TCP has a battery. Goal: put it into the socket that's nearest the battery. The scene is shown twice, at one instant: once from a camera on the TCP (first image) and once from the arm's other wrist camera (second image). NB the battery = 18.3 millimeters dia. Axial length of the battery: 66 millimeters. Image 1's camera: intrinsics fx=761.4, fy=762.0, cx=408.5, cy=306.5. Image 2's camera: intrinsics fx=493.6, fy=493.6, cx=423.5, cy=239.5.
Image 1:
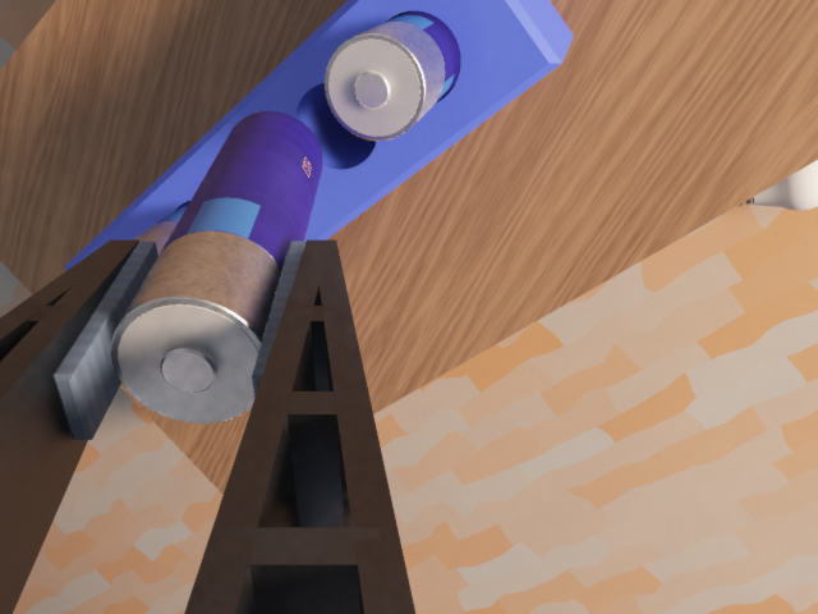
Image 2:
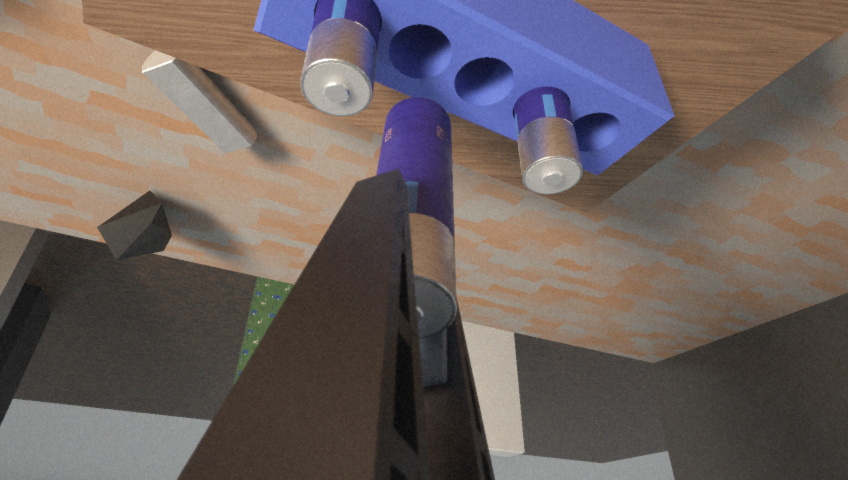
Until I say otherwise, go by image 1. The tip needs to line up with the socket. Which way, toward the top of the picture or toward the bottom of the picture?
down

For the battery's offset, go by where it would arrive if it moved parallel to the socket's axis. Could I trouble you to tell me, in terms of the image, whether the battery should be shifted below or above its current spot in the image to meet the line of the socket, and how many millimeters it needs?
Below, 1.0 mm

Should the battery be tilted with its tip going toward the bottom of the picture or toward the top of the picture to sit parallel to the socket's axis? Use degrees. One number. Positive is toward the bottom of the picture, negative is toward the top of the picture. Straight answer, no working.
5

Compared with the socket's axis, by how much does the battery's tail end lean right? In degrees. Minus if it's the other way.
14

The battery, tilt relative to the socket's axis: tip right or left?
left
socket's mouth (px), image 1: (336, 126)
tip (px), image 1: (274, 158)
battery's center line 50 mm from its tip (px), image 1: (217, 297)
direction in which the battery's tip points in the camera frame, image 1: [0.00, -0.53, 0.84]
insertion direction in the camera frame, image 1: [0.25, -0.44, 0.86]
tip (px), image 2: (418, 127)
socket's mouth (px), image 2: (420, 52)
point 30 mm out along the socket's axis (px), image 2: (418, 123)
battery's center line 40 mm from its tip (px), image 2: (411, 220)
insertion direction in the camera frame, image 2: [0.01, -0.84, 0.54]
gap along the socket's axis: 29.0 mm
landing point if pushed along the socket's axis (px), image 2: (419, 59)
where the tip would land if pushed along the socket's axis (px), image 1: (326, 121)

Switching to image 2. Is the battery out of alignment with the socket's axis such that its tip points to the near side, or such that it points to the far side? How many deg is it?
far side, 15°

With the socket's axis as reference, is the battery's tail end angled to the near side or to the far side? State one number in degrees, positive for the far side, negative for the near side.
-15
